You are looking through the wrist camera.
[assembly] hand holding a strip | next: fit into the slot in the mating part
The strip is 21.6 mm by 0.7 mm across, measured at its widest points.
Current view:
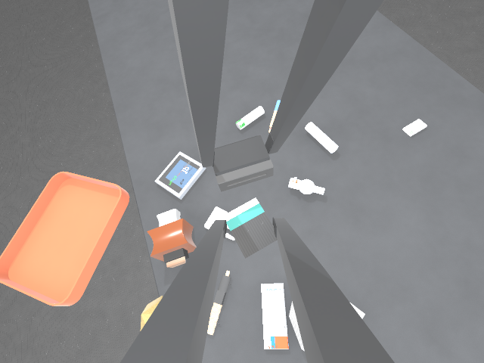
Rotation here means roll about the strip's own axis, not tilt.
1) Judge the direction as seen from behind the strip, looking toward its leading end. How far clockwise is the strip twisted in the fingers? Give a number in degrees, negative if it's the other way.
-5.8
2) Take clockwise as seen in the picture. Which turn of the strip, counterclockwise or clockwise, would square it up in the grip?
clockwise
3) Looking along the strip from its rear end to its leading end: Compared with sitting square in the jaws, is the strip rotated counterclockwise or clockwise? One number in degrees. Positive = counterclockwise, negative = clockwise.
5.8
